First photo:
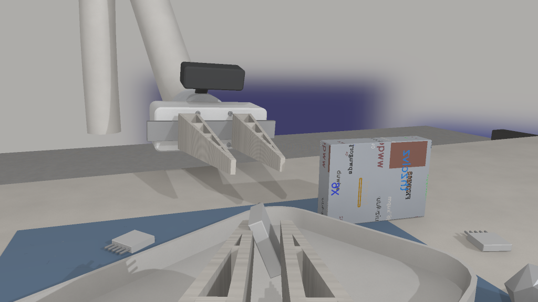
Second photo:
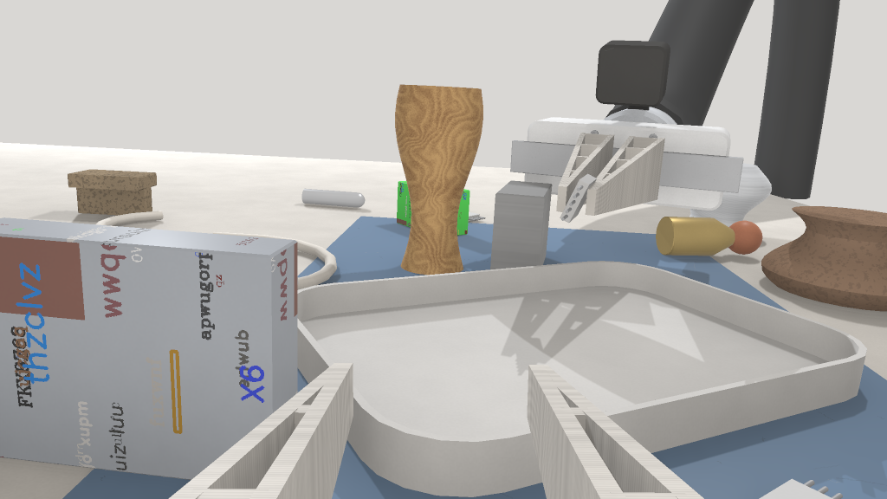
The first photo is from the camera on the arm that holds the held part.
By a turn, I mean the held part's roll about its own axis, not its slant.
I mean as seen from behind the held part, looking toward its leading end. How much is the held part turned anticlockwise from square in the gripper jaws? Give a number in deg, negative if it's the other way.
22
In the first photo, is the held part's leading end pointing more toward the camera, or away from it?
away
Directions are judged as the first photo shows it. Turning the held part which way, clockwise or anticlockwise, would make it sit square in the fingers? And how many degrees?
clockwise, 22°
